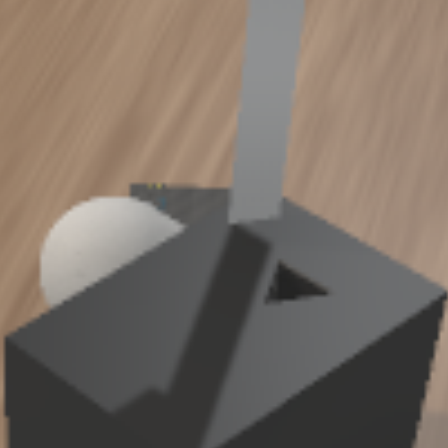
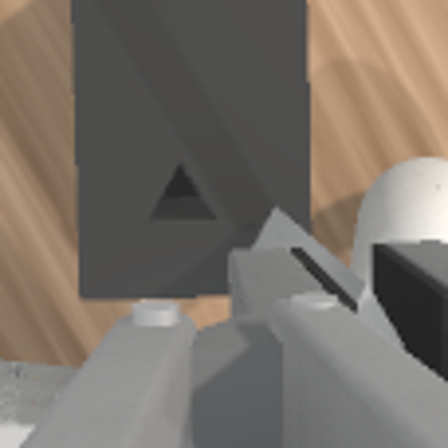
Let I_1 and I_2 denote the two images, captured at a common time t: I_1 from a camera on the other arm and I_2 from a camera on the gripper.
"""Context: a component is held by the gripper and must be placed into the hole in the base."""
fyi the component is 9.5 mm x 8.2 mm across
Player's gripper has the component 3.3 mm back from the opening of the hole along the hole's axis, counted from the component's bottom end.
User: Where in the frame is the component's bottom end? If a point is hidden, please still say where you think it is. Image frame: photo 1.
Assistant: (248, 211)
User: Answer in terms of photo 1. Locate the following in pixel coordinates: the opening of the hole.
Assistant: (292, 285)
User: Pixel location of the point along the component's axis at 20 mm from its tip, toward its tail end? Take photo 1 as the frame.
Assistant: (258, 118)
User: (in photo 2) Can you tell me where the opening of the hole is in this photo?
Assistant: (181, 199)
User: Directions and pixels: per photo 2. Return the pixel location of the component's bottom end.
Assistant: (275, 236)
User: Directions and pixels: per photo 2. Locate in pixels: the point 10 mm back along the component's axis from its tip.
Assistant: (285, 245)
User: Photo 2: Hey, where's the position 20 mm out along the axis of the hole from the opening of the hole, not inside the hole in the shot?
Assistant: (189, 215)
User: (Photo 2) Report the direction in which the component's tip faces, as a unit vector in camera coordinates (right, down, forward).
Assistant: [-0.01, -0.03, 1.00]
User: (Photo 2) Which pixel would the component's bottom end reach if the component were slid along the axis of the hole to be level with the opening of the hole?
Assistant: (273, 233)
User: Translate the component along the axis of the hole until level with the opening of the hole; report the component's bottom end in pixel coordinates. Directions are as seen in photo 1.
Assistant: (247, 226)
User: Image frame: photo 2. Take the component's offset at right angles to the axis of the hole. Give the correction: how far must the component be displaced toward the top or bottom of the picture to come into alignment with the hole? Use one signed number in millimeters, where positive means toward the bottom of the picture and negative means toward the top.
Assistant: -6.2 mm
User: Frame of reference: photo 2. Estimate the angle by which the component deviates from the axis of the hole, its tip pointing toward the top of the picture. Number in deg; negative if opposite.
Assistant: 0
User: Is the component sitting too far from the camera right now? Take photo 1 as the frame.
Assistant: Yes
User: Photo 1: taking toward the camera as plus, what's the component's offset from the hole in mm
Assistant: -15.5 mm
